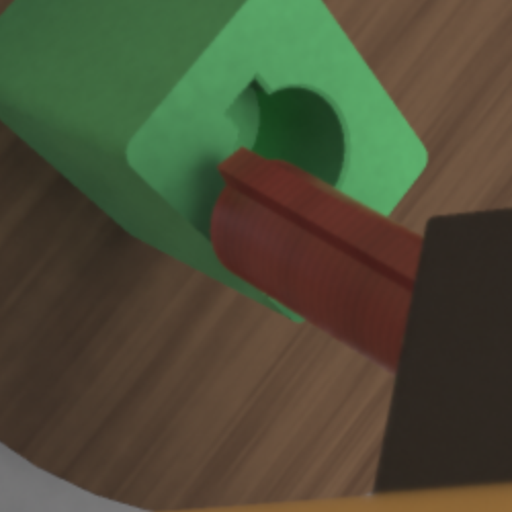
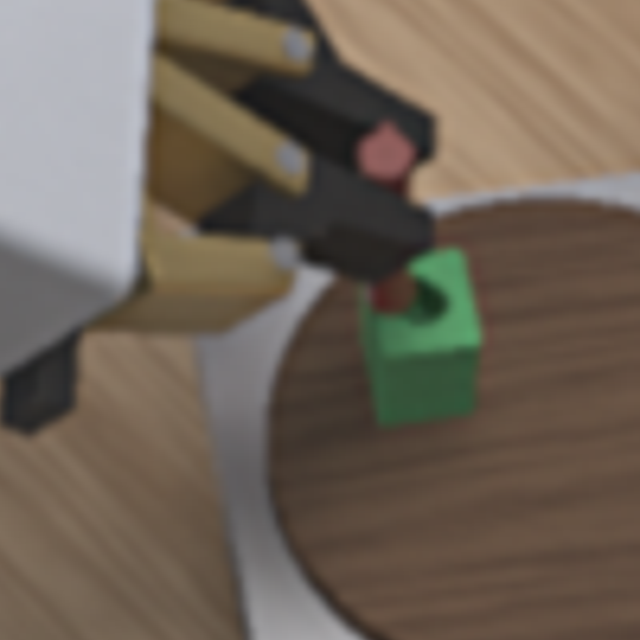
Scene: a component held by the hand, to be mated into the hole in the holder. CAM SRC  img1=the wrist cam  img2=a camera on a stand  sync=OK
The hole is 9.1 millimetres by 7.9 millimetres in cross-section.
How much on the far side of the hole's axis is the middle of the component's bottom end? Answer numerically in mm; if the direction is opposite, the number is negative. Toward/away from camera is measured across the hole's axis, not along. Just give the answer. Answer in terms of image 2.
-0.3
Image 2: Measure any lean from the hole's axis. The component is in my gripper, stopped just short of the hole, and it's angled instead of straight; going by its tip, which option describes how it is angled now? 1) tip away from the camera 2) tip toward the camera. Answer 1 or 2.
1
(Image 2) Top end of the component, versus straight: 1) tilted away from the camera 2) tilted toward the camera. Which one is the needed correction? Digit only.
1
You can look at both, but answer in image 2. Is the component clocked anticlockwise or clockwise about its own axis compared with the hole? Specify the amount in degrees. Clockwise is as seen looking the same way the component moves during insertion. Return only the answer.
Clockwise, 12 deg
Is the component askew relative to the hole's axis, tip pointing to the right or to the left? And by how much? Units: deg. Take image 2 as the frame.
Right, 2 deg
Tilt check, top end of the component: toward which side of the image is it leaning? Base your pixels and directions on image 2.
Left
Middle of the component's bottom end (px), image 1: [264, 220]
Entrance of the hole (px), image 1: [294, 156]
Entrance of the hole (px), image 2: [421, 302]
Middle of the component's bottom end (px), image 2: [390, 294]
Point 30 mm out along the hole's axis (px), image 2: [427, 181]
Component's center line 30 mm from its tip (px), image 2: [387, 187]
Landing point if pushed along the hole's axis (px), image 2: [389, 303]
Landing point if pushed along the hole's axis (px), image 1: [240, 209]
